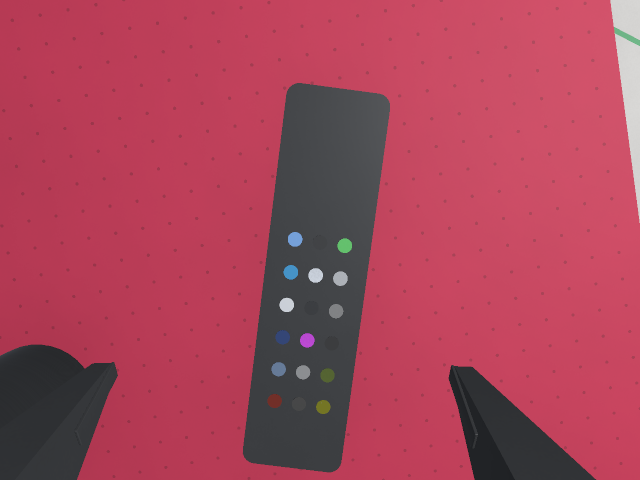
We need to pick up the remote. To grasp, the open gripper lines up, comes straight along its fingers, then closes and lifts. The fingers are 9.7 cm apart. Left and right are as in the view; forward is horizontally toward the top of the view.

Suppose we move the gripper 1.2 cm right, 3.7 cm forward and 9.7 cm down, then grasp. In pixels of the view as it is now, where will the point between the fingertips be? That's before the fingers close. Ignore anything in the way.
(320, 227)

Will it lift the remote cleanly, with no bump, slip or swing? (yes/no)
yes

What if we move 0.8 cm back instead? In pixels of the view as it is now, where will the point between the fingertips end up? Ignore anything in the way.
(283, 396)

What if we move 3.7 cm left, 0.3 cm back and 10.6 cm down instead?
(226, 303)

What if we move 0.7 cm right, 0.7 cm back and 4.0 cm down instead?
(310, 351)

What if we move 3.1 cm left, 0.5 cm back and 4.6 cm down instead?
(212, 340)

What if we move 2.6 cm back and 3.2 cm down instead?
(290, 409)

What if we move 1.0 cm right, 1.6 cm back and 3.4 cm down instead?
(317, 380)

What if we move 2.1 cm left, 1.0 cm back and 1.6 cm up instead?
(196, 429)
